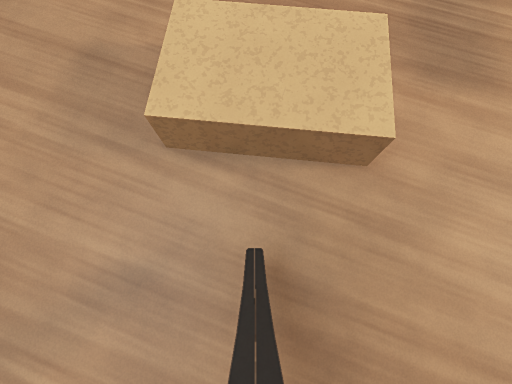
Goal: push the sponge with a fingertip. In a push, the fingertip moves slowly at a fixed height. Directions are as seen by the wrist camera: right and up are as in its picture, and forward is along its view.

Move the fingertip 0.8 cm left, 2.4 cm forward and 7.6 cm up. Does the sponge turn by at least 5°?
Yes.

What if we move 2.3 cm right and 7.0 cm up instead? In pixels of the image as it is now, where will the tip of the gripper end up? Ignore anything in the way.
[315, 67]

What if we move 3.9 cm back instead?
[253, 291]

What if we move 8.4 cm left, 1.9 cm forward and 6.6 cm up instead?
[68, 96]

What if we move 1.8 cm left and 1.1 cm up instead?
[208, 224]

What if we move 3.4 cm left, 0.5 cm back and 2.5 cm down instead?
[160, 325]
